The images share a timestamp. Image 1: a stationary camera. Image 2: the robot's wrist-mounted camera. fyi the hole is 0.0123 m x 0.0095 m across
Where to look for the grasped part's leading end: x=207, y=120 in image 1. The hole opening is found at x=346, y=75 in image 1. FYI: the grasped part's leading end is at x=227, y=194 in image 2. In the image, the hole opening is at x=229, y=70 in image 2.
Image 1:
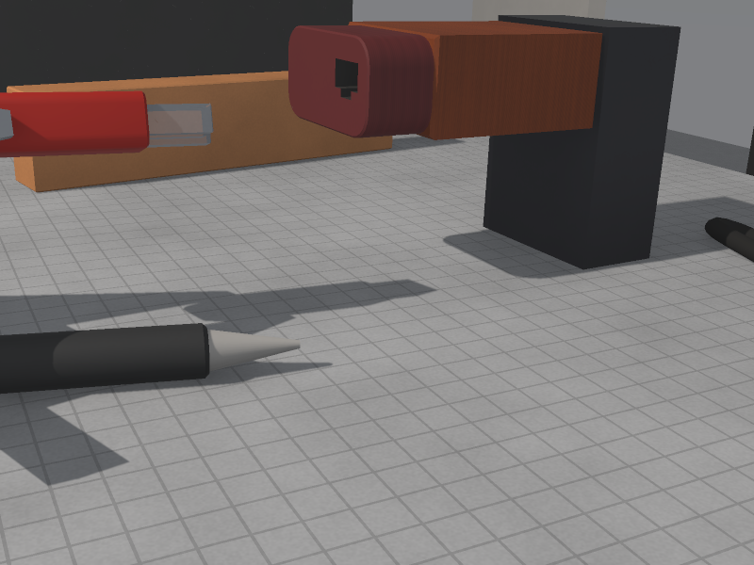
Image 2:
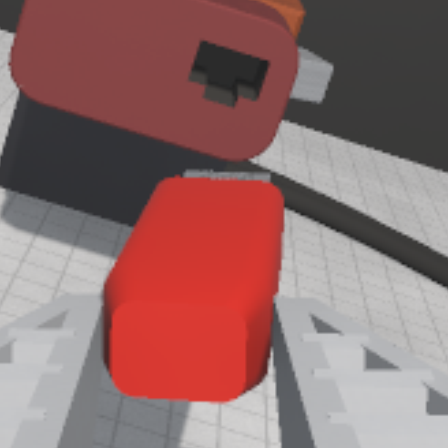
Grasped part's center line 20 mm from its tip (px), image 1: x=120, y=123
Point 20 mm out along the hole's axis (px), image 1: x=273, y=77
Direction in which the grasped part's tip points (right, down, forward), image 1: [0.92, -0.09, 0.38]
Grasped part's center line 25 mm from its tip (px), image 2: x=210, y=250
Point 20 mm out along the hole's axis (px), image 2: x=232, y=99
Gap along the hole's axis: 38.0 mm
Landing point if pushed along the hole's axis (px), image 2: x=222, y=124
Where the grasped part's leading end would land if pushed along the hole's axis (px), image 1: x=348, y=112

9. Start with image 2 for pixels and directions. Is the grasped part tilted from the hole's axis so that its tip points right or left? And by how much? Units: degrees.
6 degrees right

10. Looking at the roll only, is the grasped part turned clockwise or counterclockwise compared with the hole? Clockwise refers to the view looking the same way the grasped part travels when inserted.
Counterclockwise

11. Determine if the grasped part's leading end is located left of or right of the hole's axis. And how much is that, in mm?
1.1 mm left

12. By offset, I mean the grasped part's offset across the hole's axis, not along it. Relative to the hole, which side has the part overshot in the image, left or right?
Left

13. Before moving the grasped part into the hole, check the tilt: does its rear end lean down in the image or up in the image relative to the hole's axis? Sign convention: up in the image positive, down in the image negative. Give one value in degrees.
+3

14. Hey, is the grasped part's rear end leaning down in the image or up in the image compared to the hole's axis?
Up

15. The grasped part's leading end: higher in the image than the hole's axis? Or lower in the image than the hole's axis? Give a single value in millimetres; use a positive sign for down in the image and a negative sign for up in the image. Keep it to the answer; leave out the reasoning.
+9.3

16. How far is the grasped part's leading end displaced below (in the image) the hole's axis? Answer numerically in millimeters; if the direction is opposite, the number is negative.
+9.3
